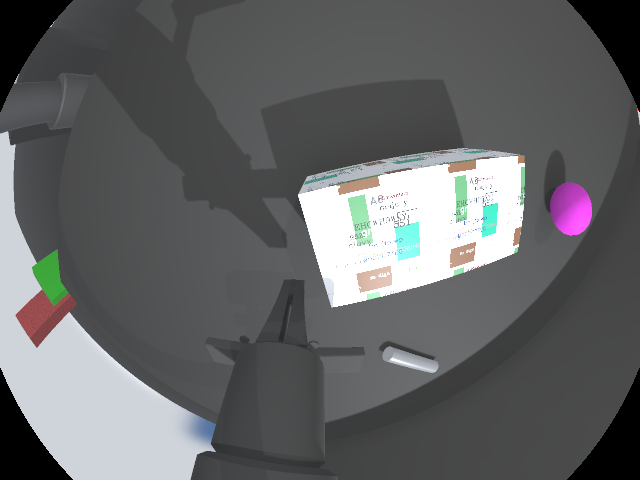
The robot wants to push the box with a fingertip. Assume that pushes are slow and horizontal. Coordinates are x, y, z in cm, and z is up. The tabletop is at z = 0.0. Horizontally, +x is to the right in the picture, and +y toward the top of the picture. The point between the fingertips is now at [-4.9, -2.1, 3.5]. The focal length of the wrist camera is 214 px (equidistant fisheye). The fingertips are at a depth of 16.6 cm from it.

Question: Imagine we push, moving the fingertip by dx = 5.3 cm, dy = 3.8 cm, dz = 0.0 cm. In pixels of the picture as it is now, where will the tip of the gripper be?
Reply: [365, 242]

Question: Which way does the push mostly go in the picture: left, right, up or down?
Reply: right

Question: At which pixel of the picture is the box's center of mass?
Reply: [418, 210]

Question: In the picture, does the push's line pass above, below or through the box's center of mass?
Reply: Through it

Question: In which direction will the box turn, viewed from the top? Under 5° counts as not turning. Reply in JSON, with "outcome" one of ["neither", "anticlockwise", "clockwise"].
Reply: {"outcome": "neither"}

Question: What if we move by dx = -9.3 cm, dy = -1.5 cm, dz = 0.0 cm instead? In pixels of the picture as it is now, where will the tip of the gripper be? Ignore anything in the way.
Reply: [197, 293]

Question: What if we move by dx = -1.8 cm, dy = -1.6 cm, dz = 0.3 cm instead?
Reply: [273, 303]
